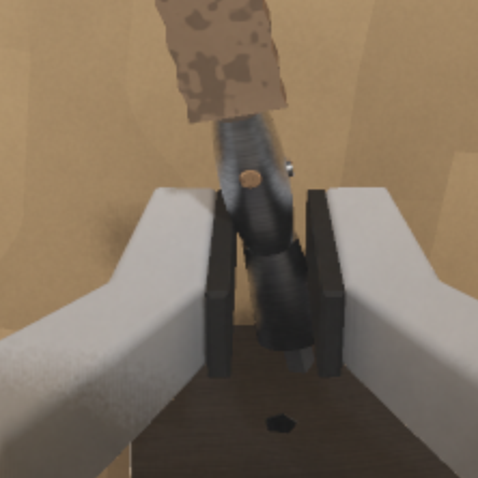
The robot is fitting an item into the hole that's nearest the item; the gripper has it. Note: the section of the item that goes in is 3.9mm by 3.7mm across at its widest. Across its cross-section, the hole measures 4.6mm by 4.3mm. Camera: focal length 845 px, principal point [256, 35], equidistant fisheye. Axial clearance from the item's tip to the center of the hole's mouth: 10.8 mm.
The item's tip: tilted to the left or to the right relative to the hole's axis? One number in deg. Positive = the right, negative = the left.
9.5
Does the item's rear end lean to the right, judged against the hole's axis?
no
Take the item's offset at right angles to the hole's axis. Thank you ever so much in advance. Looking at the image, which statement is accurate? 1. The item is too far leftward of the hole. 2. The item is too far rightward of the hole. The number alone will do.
2
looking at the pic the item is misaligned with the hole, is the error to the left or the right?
to the right
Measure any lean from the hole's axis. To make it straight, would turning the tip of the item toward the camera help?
Yes
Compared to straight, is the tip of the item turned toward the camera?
No
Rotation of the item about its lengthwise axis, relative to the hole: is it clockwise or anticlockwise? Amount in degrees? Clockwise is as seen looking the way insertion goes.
Can't tell exactly from this view: probably between 10.0° clockwise and 21.0° anticlockwise. I'd look again from closer, or from another side.
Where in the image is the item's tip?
[300, 363]
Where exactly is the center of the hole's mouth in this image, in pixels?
[280, 423]
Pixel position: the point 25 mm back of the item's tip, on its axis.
[269, 239]
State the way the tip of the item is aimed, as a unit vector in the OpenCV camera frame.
[0.18, 0.85, 0.50]
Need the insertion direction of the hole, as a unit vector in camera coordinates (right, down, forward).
[0.00, 0.98, 0.21]
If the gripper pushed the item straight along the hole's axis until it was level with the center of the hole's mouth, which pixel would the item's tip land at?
[298, 423]
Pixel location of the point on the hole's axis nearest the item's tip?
[281, 363]
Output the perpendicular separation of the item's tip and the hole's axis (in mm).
3
